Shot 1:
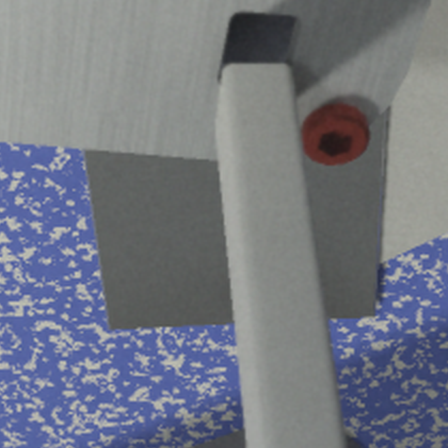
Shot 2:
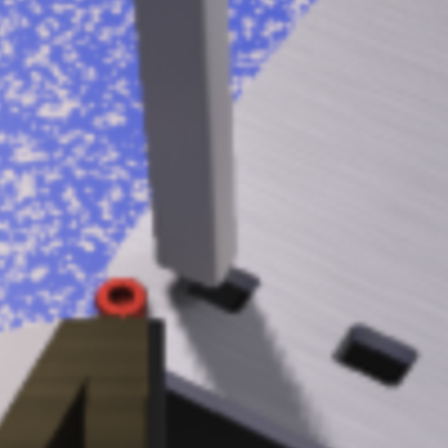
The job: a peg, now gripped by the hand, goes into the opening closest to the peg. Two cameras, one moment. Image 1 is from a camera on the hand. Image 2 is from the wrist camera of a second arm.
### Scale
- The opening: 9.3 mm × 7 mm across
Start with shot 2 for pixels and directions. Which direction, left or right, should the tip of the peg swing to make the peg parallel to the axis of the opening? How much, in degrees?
left, 2 deg
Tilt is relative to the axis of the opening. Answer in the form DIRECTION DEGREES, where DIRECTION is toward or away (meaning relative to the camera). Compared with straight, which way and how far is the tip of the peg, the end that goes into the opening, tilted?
away 3
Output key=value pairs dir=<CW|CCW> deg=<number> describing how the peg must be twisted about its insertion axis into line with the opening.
dir=CW deg=3
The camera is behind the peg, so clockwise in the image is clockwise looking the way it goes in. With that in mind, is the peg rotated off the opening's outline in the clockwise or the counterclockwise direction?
It's rotated off in the counterclockwise direction.
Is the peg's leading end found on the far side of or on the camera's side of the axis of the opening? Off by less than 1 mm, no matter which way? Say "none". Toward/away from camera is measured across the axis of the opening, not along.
far side
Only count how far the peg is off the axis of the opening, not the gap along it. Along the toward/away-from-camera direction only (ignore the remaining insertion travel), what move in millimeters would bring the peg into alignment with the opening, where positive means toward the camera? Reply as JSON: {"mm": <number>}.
{"mm": 1.8}
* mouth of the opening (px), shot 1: (258, 52)
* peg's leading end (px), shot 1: (252, 98)
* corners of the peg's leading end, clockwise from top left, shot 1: (223, 61), (293, 61), (280, 134), (213, 133)
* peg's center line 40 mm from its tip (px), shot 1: (291, 416)
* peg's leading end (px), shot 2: (196, 258)
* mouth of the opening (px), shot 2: (219, 283)
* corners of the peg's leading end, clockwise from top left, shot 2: (177, 226), (240, 251), (216, 290), (152, 265)
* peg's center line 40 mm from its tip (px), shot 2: (183, 45)
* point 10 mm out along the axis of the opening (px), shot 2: (219, 232)
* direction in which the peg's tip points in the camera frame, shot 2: [0.05, 0.66, 0.75]
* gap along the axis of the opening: 2.9 mm
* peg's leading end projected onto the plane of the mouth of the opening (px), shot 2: (196, 272)
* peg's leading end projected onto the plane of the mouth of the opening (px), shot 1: (251, 79)
